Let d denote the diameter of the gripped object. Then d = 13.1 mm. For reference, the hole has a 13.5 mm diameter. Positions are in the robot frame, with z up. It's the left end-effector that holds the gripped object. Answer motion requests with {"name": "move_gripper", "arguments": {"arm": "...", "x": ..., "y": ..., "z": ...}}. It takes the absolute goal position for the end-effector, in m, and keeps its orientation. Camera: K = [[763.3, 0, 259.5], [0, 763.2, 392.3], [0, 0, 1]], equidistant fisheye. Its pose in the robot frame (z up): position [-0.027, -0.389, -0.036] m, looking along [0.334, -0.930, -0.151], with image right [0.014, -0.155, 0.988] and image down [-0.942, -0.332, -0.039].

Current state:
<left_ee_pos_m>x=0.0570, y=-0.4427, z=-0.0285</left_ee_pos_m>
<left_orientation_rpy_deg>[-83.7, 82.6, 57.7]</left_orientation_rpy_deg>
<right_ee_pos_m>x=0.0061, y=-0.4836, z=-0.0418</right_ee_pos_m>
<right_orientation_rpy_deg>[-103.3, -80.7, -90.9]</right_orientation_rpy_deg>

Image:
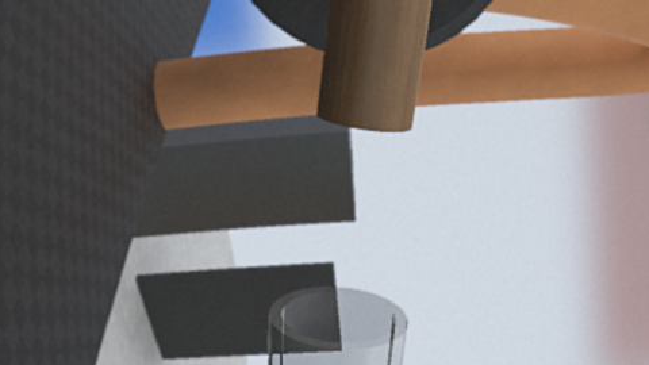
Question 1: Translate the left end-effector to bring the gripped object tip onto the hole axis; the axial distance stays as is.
{"name": "move_gripper", "arguments": {"arm": "left", "x": 0.0394, "y": -0.4284, "z": -0.0306}}
